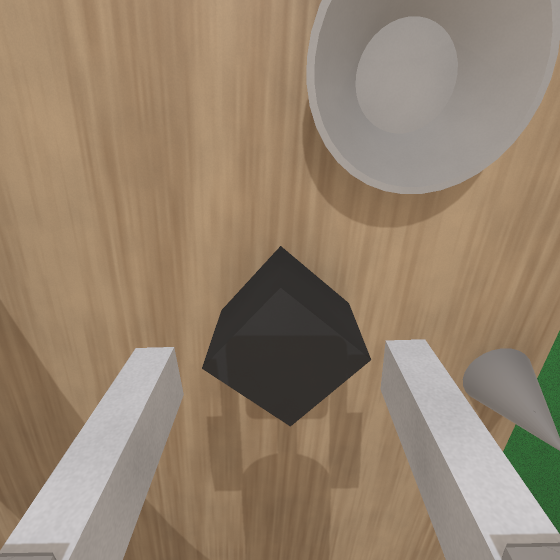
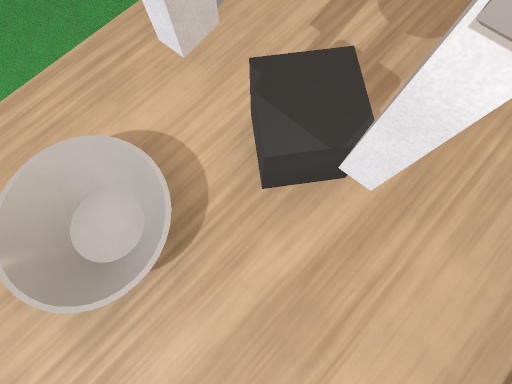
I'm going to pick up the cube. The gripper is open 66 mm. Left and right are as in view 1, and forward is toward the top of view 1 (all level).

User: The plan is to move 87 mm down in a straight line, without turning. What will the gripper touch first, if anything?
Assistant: Nothing
